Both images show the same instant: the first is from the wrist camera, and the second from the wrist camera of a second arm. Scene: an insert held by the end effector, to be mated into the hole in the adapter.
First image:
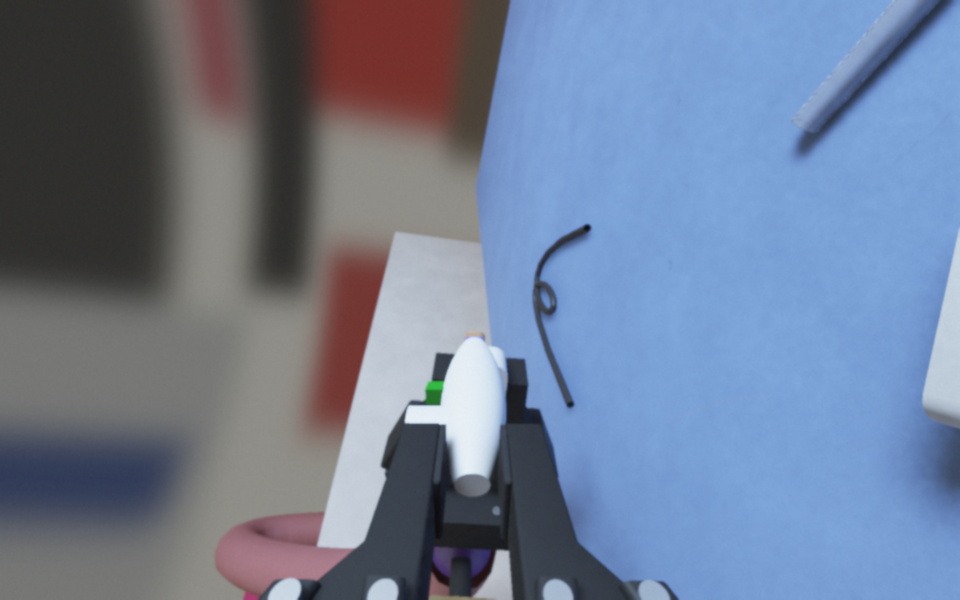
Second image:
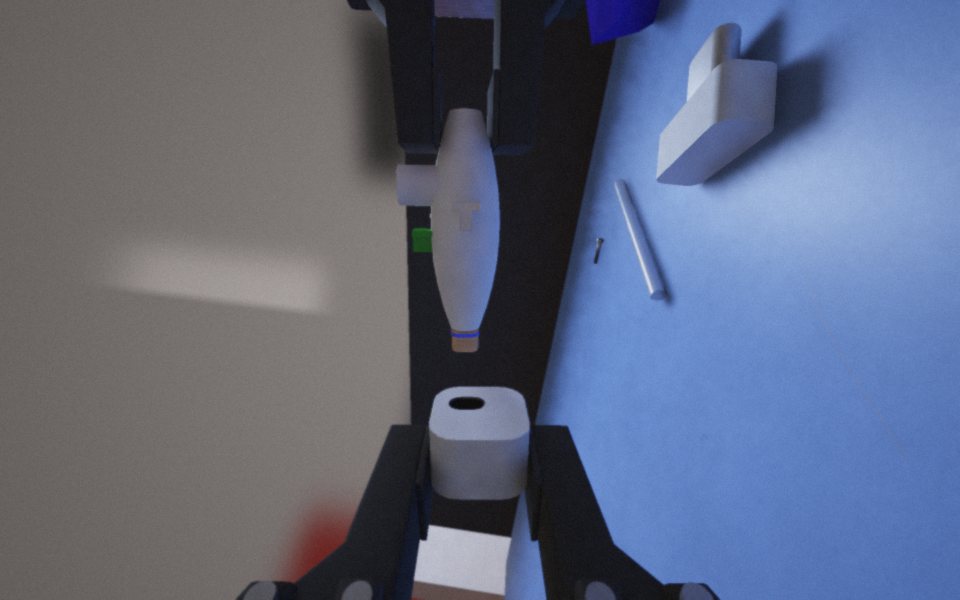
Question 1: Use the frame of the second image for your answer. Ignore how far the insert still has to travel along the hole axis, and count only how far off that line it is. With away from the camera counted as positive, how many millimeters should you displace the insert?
-26 mm
